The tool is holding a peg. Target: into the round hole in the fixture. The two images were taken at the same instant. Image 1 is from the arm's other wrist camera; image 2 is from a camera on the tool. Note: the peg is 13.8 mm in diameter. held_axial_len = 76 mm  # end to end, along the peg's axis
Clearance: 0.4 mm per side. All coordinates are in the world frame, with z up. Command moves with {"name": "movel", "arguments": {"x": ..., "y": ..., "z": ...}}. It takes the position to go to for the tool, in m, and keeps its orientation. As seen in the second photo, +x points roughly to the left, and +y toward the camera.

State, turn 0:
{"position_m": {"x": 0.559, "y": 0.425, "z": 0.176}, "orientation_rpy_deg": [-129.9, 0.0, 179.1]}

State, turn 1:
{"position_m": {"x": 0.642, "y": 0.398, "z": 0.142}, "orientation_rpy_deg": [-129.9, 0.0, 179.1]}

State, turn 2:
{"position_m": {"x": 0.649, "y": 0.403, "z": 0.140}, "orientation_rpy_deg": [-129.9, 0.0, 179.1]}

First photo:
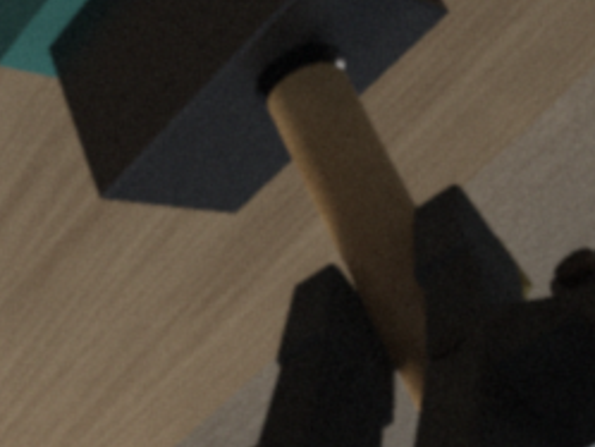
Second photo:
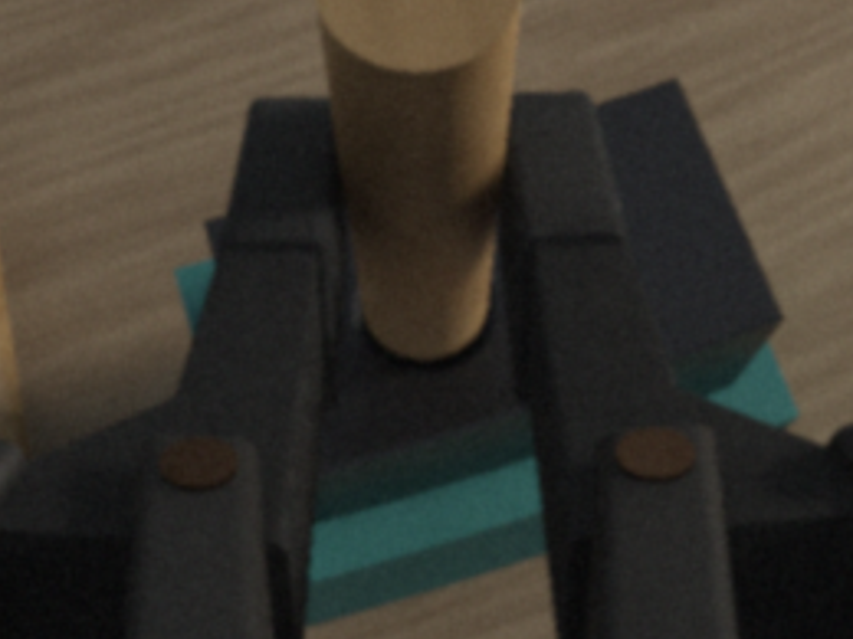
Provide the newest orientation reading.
[-129.9, 0.0, 179.1]
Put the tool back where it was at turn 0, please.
{"name": "movel", "arguments": {"x": 0.559, "y": 0.425, "z": 0.176}}
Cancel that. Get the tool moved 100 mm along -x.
{"name": "movel", "arguments": {"x": 0.549, "y": 0.403, "z": 0.140}}
